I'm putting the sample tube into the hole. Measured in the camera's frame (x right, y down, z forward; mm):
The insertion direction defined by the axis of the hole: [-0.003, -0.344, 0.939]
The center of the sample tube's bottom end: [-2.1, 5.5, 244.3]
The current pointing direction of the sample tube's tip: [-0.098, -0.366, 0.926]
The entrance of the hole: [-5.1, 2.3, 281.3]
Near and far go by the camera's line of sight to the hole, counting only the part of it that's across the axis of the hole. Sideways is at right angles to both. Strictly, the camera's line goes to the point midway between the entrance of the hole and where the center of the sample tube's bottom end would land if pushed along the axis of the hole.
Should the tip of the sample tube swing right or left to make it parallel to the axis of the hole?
Right
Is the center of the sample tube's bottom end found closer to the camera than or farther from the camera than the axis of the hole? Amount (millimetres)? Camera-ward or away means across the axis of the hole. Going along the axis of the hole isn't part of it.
Closer, 10 mm
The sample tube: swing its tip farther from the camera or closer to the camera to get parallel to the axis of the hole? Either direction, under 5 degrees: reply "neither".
neither
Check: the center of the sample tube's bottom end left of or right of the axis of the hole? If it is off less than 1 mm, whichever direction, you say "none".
Right
